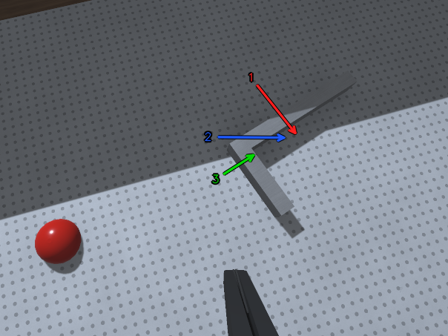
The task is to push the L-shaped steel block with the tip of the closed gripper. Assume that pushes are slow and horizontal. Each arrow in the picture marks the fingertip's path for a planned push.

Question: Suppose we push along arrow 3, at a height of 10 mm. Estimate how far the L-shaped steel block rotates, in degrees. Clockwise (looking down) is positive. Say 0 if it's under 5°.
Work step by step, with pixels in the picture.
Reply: The push goes from (224, 173) to (253, 155).
In the picture, it goes mostly right.
The center of mass is at (283, 135).
The push's line passes through the center of mass.
Pushing right, through the center of mass, slides it with almost no turn.
Answer: 0
